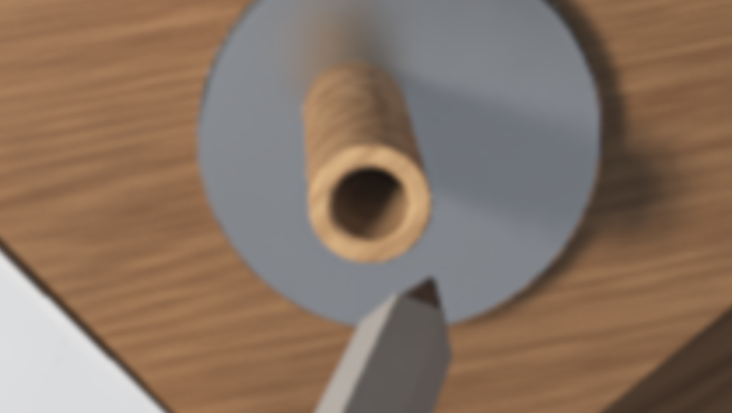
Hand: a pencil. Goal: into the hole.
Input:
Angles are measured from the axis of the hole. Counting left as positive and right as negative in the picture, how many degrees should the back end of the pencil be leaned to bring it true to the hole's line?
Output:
-12°
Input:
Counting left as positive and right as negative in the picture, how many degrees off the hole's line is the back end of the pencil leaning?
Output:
12°
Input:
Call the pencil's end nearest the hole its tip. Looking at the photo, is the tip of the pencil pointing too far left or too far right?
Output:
It's pointing too far right.
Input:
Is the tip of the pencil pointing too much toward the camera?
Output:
No
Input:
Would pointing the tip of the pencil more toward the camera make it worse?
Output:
No
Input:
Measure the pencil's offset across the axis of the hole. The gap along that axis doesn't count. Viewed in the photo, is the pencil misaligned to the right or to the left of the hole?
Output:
Right
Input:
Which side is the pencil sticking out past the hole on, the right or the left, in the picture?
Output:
right
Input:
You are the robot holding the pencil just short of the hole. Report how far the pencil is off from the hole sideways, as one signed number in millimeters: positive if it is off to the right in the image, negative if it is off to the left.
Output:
+5.8 mm
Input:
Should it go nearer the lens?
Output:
No
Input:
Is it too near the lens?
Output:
Yes
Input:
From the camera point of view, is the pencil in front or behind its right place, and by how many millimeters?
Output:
In front, 7.1 mm
